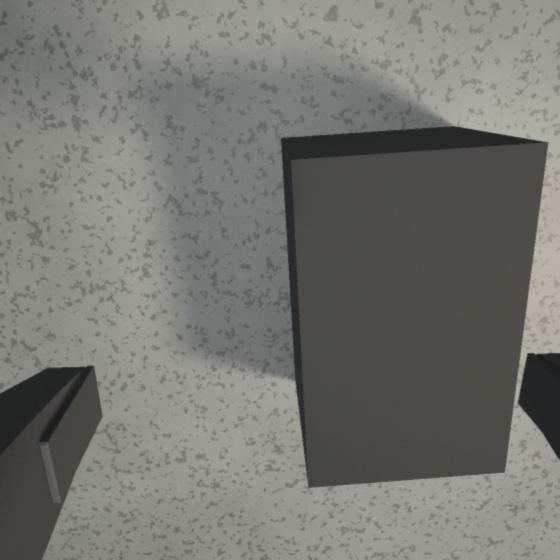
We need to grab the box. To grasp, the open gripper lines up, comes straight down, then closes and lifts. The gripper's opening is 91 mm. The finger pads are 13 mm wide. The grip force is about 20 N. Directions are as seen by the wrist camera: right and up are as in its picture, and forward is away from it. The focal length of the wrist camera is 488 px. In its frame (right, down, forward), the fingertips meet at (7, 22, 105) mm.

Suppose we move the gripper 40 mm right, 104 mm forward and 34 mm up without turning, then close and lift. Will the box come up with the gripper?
Yes
